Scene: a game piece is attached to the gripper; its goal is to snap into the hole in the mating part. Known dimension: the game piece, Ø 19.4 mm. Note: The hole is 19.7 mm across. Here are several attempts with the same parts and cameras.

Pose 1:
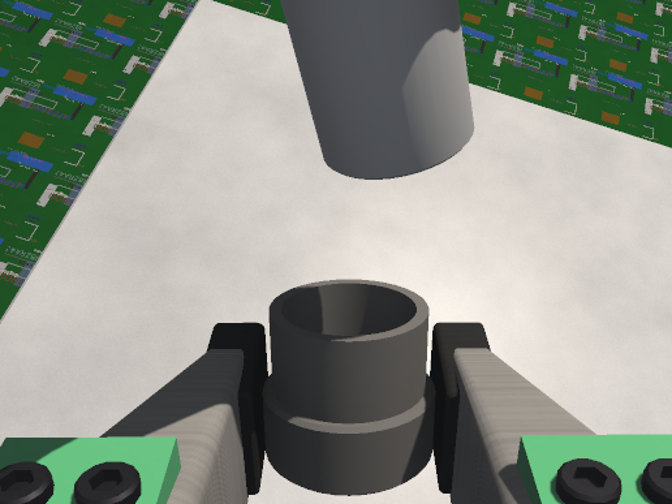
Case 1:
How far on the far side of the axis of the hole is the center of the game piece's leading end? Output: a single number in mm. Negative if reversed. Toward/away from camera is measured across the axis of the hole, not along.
-4
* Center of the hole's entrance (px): (348, 307)
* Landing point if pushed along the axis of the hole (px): (394, 319)
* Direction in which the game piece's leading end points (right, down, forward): [0.21, 0.76, 0.61]

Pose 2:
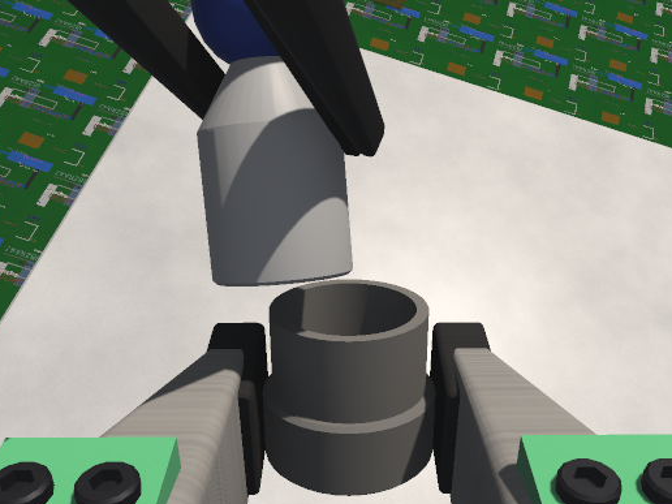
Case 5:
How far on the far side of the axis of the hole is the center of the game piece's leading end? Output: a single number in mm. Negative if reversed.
-2
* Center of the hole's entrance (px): (348, 307)
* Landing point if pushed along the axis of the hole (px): (285, 314)
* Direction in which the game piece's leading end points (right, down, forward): [0.08, 0.99, 0.15]

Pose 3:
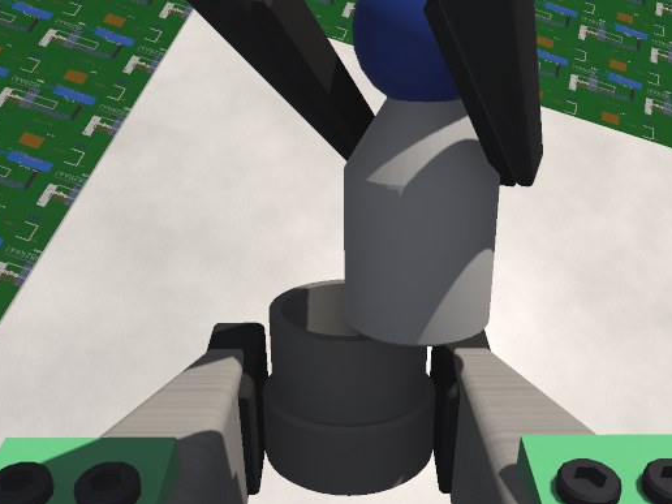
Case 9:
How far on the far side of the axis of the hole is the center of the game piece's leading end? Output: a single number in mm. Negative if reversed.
-7
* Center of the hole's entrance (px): (348, 307)
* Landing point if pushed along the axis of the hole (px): (415, 329)
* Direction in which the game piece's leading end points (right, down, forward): [0.00, 0.92, 0.40]

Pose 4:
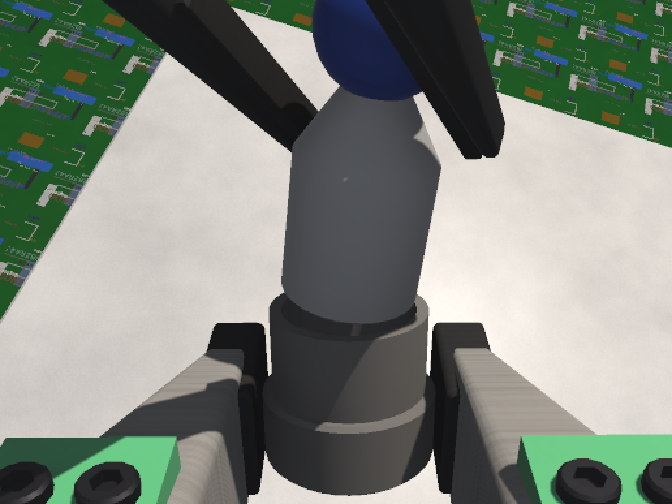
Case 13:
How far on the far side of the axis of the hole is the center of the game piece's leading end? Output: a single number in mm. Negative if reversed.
0
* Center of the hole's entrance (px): (348, 307)
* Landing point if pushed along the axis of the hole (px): (348, 307)
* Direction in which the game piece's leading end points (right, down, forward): [-0.13, 0.84, 0.53]

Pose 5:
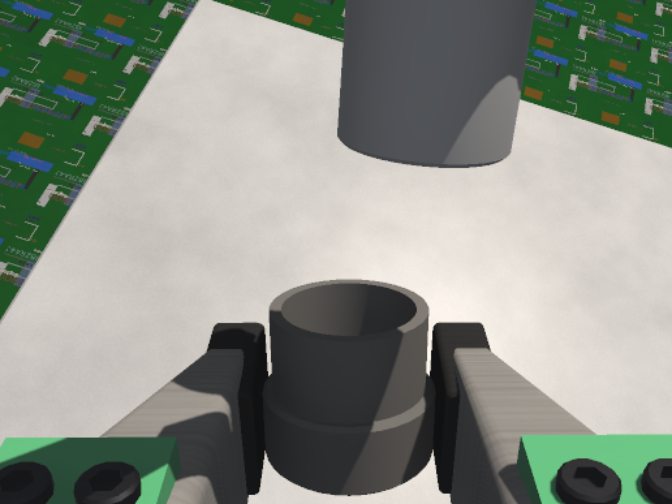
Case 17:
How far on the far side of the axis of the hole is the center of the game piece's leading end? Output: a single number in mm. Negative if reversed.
-16
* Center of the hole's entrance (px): (348, 307)
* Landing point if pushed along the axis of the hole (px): (415, 355)
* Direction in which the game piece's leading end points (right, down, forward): [-0.08, 0.89, 0.44]

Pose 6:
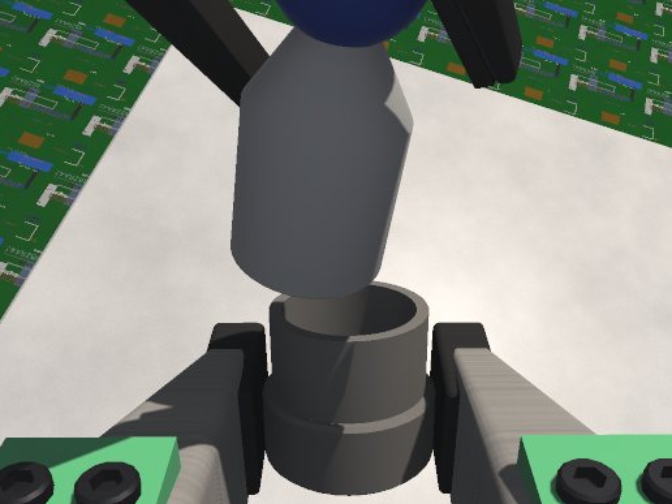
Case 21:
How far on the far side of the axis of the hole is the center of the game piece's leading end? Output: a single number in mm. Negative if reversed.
-9
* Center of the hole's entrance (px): (348, 307)
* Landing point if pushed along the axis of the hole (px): (308, 332)
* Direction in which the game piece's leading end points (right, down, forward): [-0.17, 0.76, 0.63]
